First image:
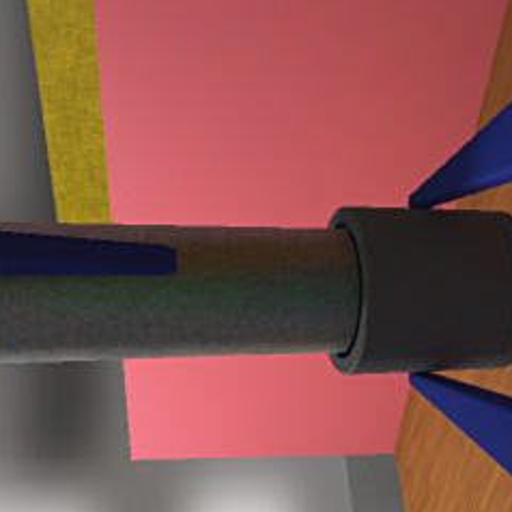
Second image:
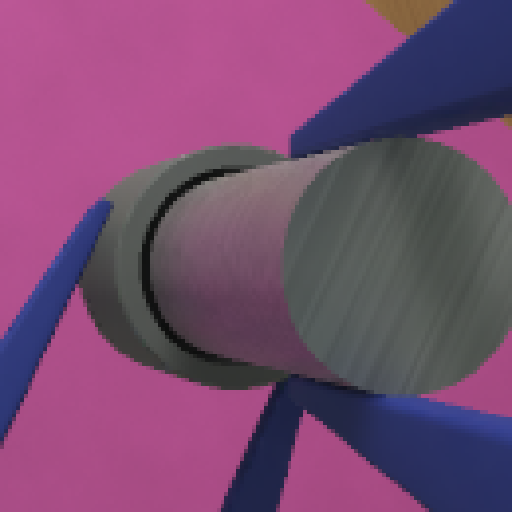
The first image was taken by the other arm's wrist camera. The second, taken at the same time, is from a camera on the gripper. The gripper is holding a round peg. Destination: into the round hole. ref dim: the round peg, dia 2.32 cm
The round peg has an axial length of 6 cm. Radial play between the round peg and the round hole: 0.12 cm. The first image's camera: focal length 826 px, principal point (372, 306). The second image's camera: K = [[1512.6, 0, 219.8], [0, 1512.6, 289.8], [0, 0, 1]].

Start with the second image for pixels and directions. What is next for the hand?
It's lined up and straight, so guide it straight in.
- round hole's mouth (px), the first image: (340, 290)
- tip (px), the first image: (339, 290)
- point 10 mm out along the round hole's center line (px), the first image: (288, 290)
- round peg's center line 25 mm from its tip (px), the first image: (205, 291)
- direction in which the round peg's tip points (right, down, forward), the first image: [0.94, -0.01, 0.33]
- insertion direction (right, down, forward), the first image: [0.94, -0.01, 0.33]
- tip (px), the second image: (238, 266)
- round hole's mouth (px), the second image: (238, 266)
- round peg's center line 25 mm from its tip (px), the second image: (294, 266)
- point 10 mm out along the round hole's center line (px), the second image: (258, 266)
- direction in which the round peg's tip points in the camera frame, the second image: [-0.24, -0.01, 0.97]
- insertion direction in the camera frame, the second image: [-0.24, -0.01, 0.97]
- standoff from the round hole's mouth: 0 mm
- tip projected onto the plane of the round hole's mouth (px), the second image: (238, 266)
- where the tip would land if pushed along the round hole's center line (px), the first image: (340, 290)
